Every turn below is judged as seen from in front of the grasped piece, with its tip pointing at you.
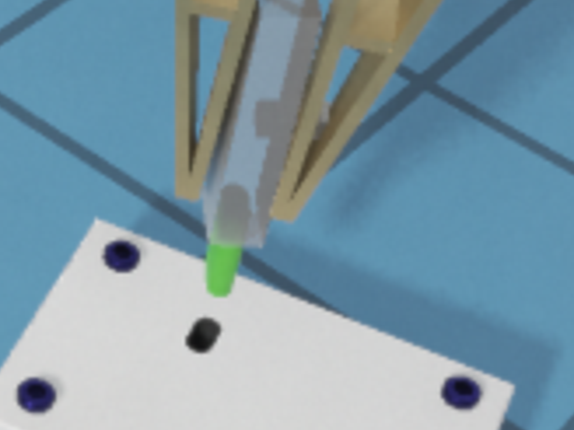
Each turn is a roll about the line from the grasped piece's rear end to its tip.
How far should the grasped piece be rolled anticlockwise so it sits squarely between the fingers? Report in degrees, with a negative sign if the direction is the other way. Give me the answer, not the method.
13
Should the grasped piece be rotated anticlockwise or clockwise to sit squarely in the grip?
anticlockwise
